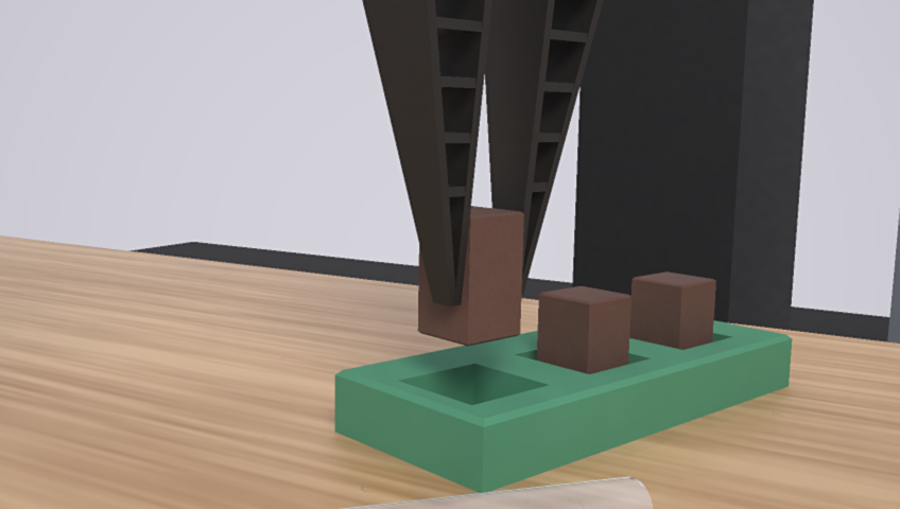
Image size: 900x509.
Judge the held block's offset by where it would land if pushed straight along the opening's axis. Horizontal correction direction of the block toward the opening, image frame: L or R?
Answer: R
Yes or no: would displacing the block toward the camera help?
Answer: Yes
